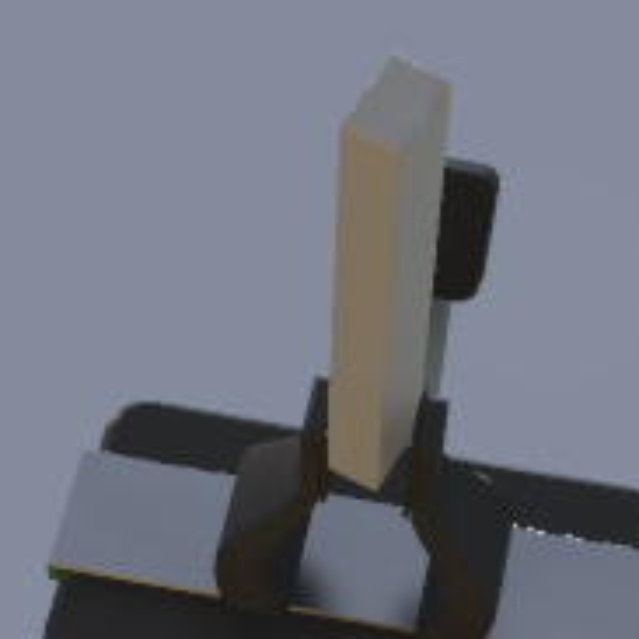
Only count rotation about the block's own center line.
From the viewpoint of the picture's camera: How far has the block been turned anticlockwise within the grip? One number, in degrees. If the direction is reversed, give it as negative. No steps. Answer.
-19

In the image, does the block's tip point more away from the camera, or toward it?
toward

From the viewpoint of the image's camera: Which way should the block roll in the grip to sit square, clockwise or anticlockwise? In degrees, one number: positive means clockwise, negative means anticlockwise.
-19

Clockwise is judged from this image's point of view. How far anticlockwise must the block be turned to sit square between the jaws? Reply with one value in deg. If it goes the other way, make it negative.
19

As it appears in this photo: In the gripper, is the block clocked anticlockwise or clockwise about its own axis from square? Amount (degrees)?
clockwise, 19 degrees
